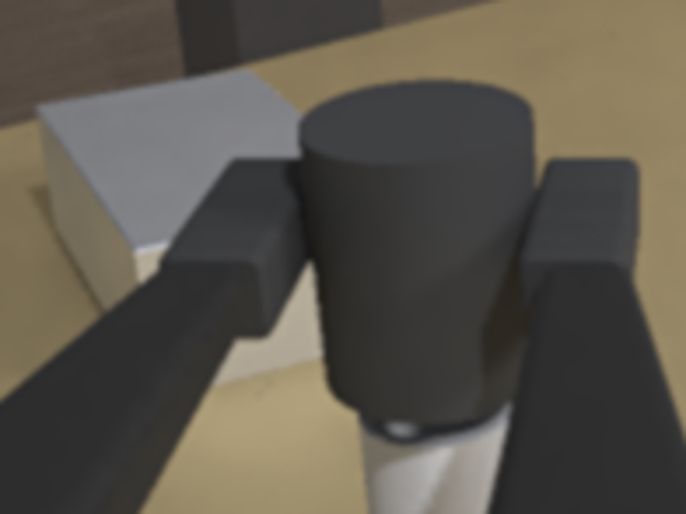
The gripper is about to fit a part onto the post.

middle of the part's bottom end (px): (436, 367)
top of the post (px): (439, 403)
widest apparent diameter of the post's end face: 165 px
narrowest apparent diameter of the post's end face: 78 px
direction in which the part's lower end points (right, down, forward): [0.01, 0.92, 0.39]
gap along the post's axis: 4.5 mm
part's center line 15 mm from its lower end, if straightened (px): (422, 213)
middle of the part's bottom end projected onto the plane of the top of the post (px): (440, 411)
